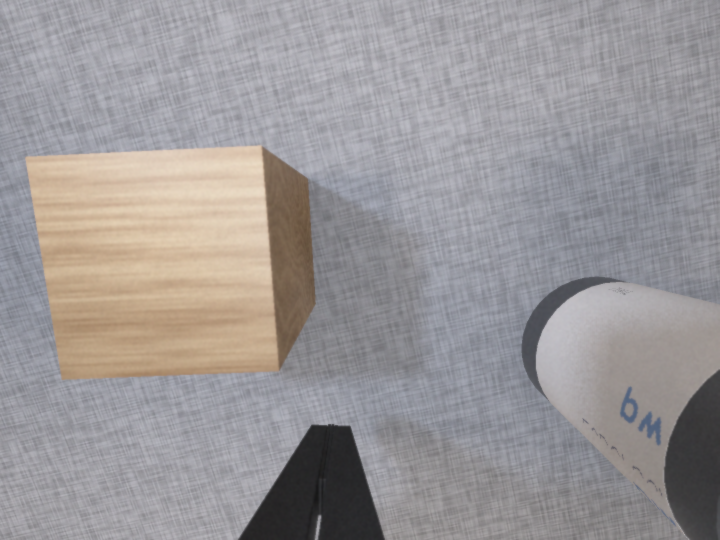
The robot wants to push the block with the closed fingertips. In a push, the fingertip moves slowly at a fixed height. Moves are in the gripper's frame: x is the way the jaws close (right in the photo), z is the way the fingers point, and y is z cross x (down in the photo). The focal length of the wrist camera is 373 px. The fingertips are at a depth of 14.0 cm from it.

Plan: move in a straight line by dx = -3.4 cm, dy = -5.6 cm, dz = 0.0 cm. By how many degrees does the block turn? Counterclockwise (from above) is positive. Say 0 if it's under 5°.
0

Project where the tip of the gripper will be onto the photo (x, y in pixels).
[236, 288]

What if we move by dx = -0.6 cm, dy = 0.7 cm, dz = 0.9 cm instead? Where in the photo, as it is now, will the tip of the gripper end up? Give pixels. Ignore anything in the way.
[318, 441]

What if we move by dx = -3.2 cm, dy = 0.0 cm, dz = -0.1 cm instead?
[243, 438]
